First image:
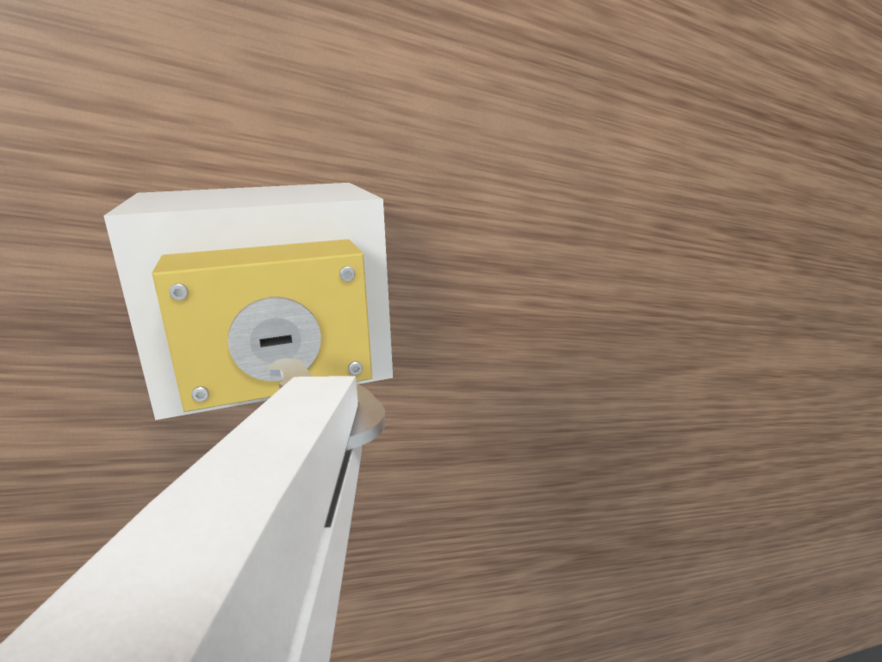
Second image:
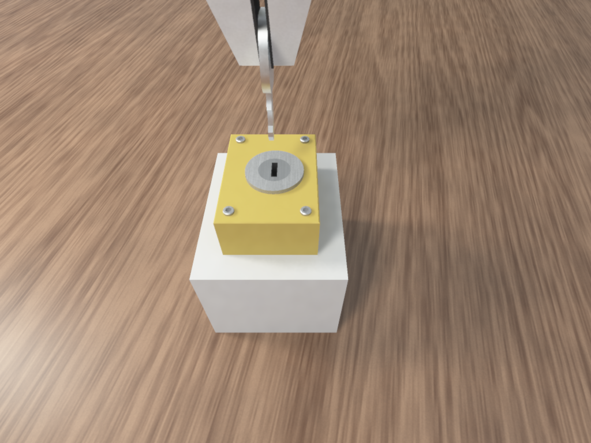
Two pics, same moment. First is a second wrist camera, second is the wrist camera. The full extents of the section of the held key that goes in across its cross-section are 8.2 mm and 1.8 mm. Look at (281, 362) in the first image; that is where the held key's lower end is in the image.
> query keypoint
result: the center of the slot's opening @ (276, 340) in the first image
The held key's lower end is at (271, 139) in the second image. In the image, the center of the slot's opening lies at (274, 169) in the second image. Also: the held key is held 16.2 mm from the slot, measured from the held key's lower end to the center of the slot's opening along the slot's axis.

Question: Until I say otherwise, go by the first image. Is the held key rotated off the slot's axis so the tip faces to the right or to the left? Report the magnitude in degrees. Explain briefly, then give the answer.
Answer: Tip at (281, 362)
10 mm back along its center line: (291, 376)
If it were straight, that would be at (284, 378)
The difference has a component of 7.6 px to the right
At about 4.24 px/mm, that's 7.6 / 4.24 = 1.8 mm
Its tail end leans asin(1.8 / 10) = 10° that way, so its tip points to the left
So: 10° left
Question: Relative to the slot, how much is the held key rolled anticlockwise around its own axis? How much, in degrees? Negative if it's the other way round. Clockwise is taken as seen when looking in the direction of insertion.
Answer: 0
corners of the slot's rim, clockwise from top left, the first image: (259, 339), (291, 334), (292, 342), (260, 347)
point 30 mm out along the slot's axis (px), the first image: (284, 385)
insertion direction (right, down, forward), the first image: [-0.36, -0.34, 0.87]
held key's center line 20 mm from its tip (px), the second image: (268, 88)
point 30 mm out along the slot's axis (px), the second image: (269, 109)
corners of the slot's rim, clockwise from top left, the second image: (271, 162), (277, 162), (276, 176), (270, 176)
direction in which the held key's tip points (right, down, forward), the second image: [0.00, 0.76, 0.65]
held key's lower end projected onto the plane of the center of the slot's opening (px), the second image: (273, 169)
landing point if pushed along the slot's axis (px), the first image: (276, 340)
